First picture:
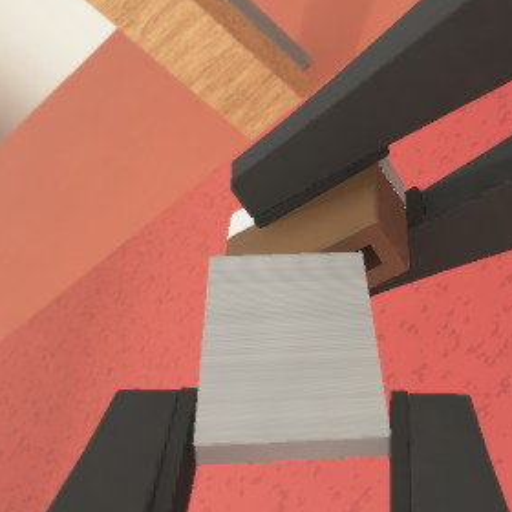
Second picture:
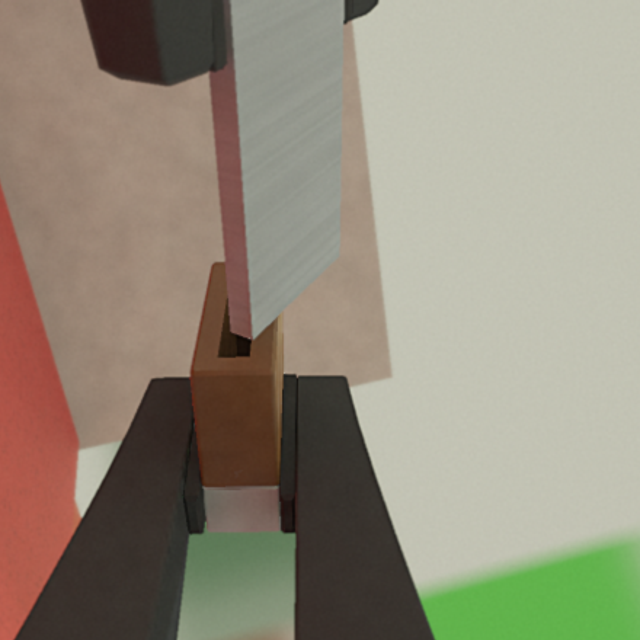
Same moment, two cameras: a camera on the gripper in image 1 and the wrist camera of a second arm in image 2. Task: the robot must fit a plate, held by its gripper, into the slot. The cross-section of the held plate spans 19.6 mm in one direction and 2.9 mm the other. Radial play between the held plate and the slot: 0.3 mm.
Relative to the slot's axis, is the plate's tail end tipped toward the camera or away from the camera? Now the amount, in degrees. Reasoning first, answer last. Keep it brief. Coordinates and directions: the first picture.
Tip at (286, 263)
30 mm back along its center line: (291, 403)
If it were straight, that would be at (271, 414)
The difference has a component of 11.4 px toward the camera
At about 7.13 px/mm, that's 11.4 / 7.13 = 1.6 mm
Its tail end leans asin(1.6 / 30) = 3° that way, so its tip points away from the camera
=> toward, 3 deg
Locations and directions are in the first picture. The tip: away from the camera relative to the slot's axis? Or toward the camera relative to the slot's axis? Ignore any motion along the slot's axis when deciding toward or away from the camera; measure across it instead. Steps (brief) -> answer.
The first picture: tip at (286, 263), slot at (311, 286)
The second picture: tip at (288, 292), slot at (239, 309)
Let g be the gap along the axis, d the offset away from the first picture's camera, and s the offset to the right in the first picture
s ≈ -3.5 mm
In the first picture it looks -2.8 mm out along the axis: 0.56 g + 0.83 d + 0.02 s = -2.8
In the second picture it looks 1.6 mm out along the axis: 0.86 g + 0.34 d - 0.37 s = 1.6
Solving: g = 2.3 mm, d = -4.8 mm
=> toward
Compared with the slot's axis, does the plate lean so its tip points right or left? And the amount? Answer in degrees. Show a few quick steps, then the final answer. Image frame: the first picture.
Tip at (286, 263)
30 mm back along its center line: (291, 403)
If it were straight, that would be at (271, 414)
The difference has a component of 19.7 px right
At about 9.43 px/mm, that's 19.7 / 9.43 = 2.1 mm
Its tail end leans asin(2.1 / 30) = 4° that way, so its tip points left
=> left, 4 deg
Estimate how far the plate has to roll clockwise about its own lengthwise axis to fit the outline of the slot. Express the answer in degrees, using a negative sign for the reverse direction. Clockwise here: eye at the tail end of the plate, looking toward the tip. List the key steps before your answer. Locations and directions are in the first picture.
Across its tip, its midline runs from (210, 265) to (362, 260)
Matched to the slot, that would run from (224, 298) to (351, 227)
So it's rolled about 31° clockwise
=> -31
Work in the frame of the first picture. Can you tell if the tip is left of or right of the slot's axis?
left
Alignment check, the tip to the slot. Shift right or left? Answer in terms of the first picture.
right
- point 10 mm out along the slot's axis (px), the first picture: (308, 330)
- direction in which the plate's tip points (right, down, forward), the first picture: [-0.10, -0.58, 0.81]
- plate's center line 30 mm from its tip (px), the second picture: (280, 28)
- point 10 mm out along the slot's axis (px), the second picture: (234, 232)
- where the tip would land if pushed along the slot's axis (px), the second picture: (289, 309)
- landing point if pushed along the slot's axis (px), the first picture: (287, 254)
